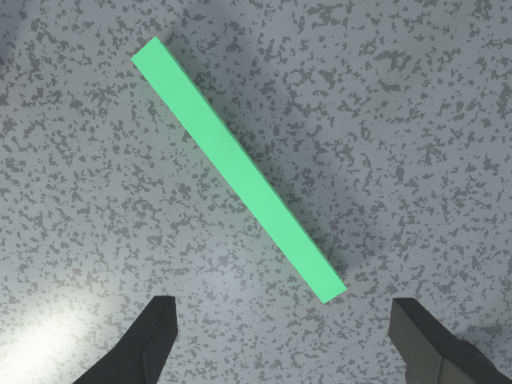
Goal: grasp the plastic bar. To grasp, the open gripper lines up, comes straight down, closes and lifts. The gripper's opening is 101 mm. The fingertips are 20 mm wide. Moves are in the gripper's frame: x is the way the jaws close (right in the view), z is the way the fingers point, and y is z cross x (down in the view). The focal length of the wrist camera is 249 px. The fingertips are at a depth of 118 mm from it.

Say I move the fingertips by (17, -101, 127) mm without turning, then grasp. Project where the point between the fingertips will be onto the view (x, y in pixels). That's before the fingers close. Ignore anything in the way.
(291, 116)

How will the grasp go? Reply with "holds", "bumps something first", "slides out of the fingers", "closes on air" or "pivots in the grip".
bumps something first

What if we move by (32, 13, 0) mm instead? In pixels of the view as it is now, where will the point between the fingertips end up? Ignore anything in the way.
(348, 339)

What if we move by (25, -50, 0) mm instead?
(342, 214)

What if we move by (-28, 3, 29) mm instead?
(230, 285)

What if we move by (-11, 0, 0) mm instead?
(259, 315)
